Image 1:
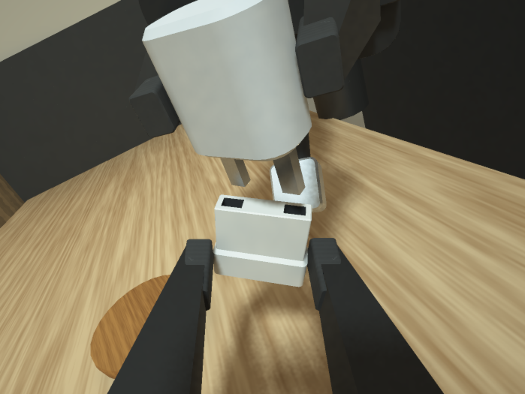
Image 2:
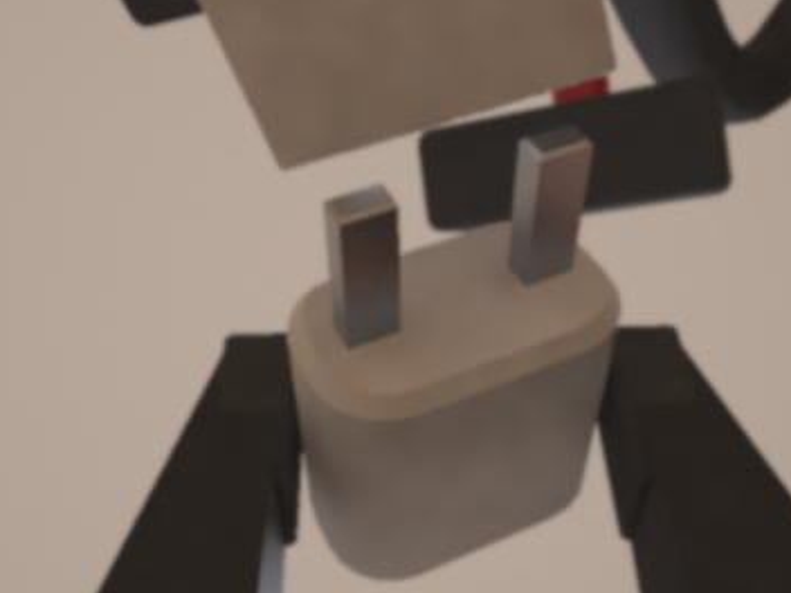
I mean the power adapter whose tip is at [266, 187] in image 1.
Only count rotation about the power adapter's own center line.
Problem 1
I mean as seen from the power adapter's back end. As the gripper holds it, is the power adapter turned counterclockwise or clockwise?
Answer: clockwise
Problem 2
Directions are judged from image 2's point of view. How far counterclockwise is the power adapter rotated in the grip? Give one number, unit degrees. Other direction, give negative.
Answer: 24
